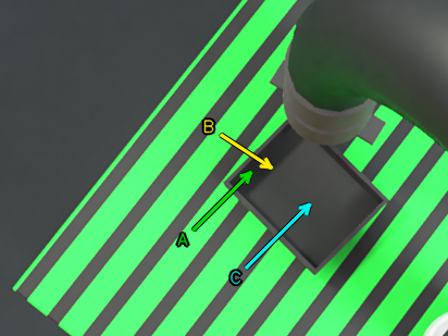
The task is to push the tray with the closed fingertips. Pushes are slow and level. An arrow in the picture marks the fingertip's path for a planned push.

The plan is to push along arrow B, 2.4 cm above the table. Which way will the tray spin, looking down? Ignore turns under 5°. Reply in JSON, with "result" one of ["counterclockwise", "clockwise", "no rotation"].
{"result": "no rotation"}
